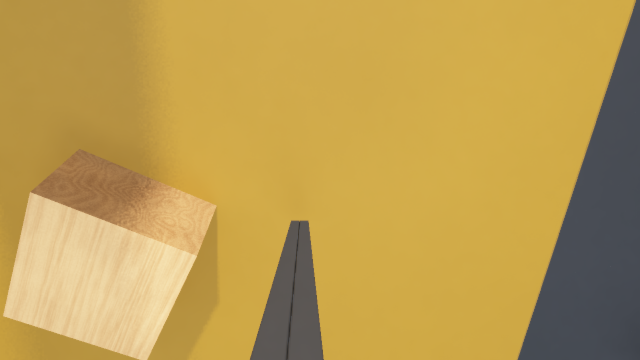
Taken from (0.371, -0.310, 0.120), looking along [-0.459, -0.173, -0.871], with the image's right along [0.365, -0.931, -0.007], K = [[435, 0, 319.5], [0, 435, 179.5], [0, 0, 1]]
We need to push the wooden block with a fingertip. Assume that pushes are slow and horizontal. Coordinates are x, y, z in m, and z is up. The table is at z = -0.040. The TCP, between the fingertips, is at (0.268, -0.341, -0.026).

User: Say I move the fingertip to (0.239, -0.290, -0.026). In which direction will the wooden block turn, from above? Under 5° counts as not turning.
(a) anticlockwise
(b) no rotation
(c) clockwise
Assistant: a
